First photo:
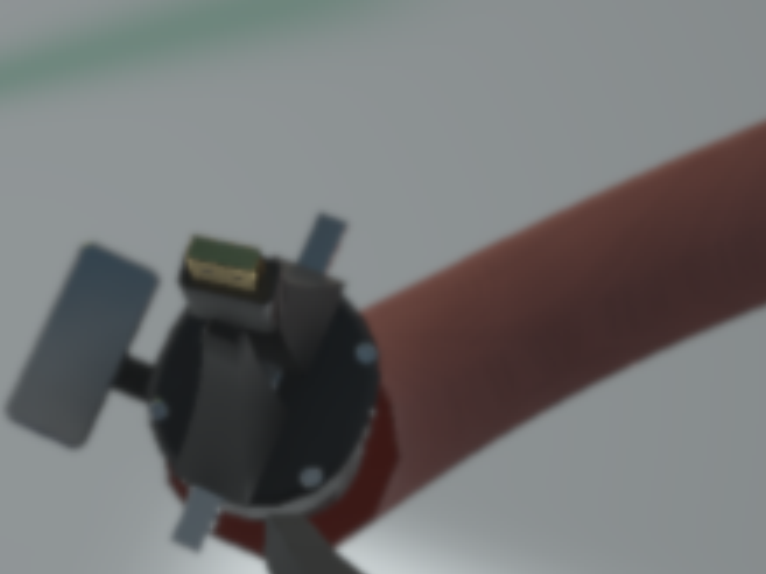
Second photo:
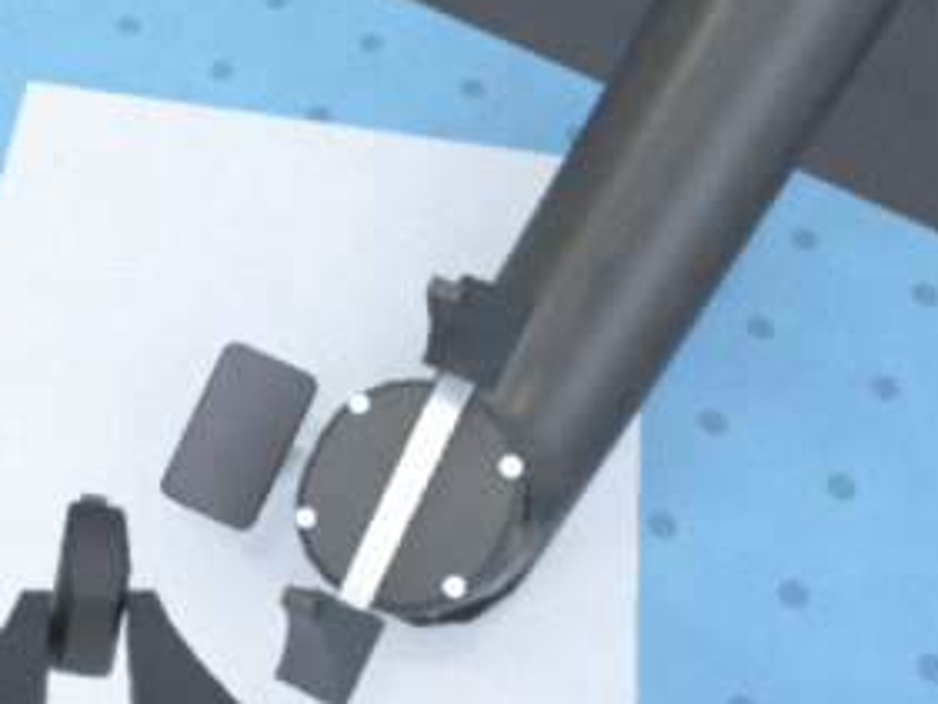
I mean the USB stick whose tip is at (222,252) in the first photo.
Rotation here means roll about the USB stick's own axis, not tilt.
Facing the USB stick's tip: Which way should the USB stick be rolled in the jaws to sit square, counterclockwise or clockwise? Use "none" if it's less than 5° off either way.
clockwise
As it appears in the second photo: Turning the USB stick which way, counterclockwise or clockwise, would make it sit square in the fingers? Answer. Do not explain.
counterclockwise
